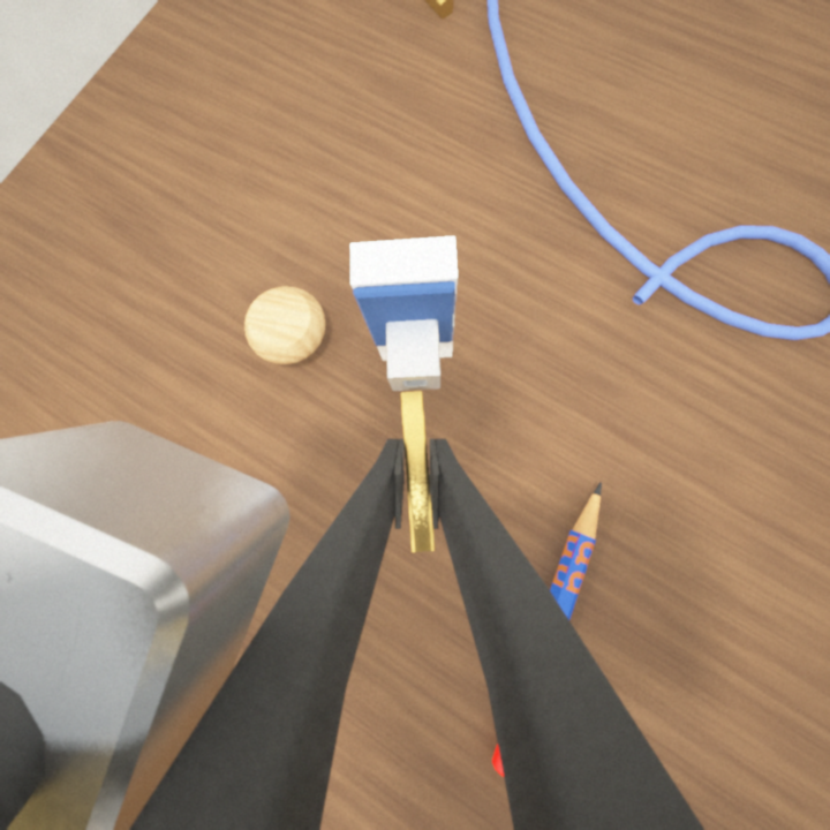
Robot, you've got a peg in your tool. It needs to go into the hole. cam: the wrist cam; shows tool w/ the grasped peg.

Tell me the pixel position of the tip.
[411, 394]
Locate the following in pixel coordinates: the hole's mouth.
[415, 383]
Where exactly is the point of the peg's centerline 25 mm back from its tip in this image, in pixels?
[416, 463]
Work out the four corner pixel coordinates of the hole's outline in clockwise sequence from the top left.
[402, 380], [426, 379], [427, 385], [404, 387]
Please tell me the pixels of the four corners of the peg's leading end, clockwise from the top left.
[400, 392], [422, 391], [422, 396], [401, 398]
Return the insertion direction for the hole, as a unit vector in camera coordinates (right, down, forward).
[-0.04, -0.98, 0.19]
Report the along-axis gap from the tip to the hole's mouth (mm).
2.0
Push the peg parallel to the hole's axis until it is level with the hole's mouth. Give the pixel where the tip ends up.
[411, 389]
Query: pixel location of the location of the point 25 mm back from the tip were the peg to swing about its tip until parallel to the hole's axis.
[413, 463]
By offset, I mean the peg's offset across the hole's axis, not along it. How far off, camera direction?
7.6 mm too far from the camera.
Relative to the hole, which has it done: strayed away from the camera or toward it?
away
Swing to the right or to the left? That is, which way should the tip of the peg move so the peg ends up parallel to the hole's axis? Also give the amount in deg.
2 degrees right
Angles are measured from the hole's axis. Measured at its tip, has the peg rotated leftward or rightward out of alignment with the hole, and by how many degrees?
Leftward, 2°
